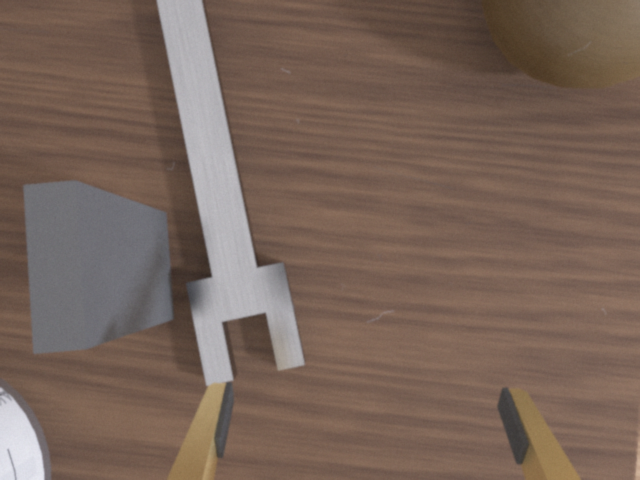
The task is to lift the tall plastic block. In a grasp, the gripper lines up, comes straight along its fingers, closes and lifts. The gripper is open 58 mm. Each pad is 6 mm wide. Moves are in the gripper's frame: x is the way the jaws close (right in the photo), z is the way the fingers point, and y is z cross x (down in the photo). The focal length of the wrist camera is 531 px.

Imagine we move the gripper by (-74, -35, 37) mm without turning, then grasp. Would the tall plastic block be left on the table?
No.

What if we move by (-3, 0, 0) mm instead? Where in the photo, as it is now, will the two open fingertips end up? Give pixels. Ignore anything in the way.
(217, 390) and (483, 396)
